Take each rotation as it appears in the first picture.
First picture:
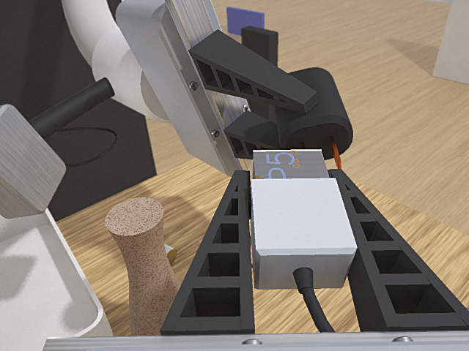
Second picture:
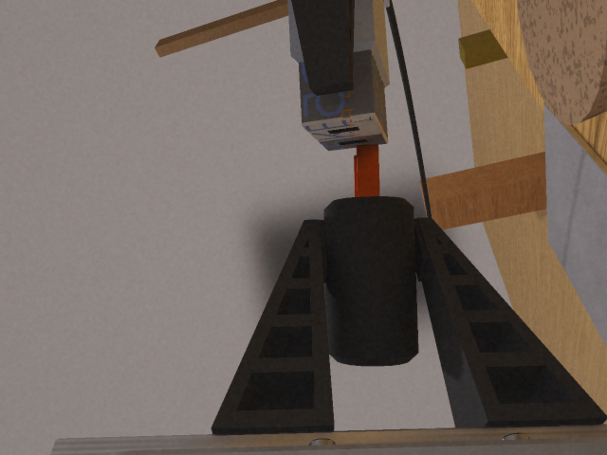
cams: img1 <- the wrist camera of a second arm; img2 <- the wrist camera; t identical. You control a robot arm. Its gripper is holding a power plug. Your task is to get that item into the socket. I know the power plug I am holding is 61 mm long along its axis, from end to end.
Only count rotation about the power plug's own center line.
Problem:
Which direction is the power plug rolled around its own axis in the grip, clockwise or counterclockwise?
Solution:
Clockwise
